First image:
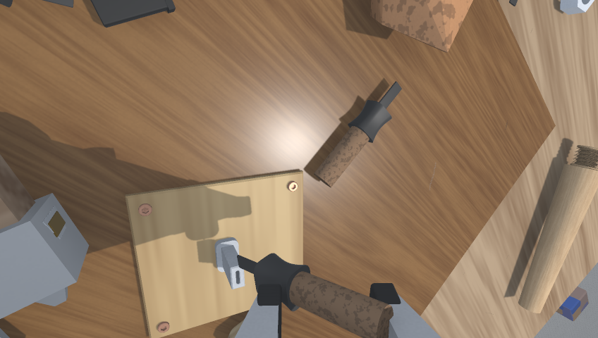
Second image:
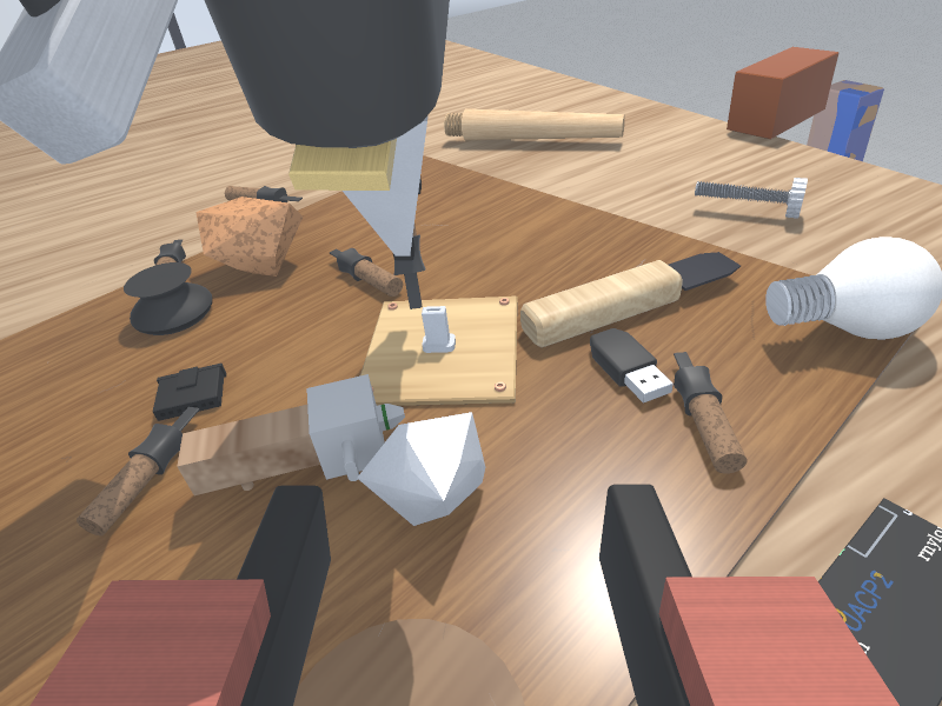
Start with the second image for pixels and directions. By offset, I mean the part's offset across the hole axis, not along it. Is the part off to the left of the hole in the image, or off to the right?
It's off to the left.

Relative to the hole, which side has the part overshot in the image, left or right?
Left

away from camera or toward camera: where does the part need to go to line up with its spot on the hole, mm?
toward camera, 2.1 mm

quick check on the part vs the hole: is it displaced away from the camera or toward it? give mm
away from the camera, 2.1 mm

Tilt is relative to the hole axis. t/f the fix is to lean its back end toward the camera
true

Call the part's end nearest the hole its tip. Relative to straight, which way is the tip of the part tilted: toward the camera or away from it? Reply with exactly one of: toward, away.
toward

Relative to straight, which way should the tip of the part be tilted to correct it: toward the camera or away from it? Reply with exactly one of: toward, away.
away
